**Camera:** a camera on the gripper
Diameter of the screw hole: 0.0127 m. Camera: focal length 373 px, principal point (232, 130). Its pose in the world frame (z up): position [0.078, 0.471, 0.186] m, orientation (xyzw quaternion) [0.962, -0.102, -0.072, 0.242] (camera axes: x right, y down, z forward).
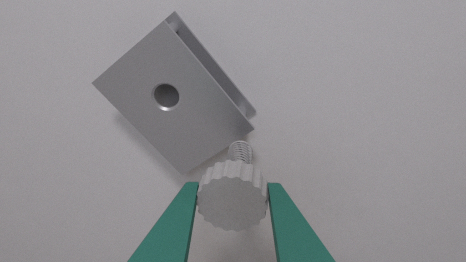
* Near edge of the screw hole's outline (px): (169, 85)
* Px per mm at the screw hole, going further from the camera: 1.8
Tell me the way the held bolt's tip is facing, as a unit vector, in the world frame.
[0.03, 0.02, -1.00]
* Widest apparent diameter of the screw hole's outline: 26 px
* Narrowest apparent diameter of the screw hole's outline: 23 px
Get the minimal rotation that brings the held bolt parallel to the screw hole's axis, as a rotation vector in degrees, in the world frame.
[-1, 2, 0]
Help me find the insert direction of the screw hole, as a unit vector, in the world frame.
[0.00, 0.00, -1.00]
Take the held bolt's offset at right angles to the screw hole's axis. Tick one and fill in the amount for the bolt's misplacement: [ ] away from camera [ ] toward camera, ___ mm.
Away from camera, 9.1 mm
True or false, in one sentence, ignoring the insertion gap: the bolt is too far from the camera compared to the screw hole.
True, it is too far from the camera.
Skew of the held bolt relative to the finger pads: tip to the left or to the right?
Right
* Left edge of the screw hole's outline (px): (153, 92)
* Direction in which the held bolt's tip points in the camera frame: [0.11, -0.50, 0.86]
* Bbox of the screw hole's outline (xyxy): [153, 84, 178, 108]
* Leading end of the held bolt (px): (240, 150)
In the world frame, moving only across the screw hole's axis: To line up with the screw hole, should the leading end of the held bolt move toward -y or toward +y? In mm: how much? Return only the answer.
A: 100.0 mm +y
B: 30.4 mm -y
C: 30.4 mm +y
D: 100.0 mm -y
C
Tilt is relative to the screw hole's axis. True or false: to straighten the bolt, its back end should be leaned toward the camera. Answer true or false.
true
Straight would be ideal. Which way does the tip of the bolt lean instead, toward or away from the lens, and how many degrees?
Toward the lens, 2°
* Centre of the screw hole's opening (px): (166, 96)
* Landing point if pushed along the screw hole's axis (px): (242, 140)
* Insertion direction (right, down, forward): [0.09, -0.48, 0.87]
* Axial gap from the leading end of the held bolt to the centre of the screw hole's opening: 9.9 mm
